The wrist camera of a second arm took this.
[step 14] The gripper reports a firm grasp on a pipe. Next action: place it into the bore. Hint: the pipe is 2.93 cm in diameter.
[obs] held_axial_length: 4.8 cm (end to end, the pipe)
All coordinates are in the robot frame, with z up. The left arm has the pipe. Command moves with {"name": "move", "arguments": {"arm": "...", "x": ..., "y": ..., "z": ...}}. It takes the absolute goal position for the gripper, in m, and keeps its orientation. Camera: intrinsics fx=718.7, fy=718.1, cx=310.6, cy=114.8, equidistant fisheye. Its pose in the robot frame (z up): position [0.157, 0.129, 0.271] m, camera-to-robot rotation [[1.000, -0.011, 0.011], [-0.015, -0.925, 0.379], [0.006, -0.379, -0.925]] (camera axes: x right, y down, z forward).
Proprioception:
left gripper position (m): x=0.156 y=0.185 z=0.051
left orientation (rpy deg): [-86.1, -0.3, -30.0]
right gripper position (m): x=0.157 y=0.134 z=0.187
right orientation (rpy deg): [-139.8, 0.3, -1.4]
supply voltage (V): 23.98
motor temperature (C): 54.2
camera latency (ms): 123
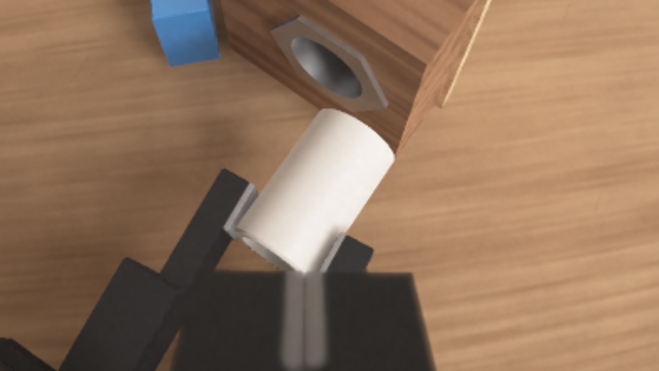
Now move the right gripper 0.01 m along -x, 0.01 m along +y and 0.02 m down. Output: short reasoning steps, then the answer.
Now at x=0.157 y=0.134 z=0.187
Move by x=-0.010 y=0.010 z=-0.020
x: 0.157 - 0.010 = 0.147
y: 0.134 + 0.010 = 0.144
z: 0.187 - 0.020 = 0.167
Answer: {"name": "move", "arguments": {"arm": "right", "x": 0.147, "y": 0.144, "z": 0.167}}
